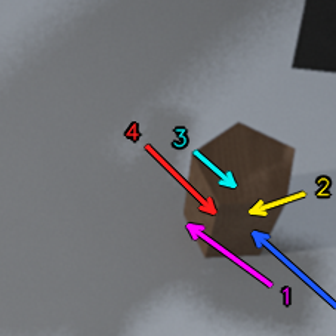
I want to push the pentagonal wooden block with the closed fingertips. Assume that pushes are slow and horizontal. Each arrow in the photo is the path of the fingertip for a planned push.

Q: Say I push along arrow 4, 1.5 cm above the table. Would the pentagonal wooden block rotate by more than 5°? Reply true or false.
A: true
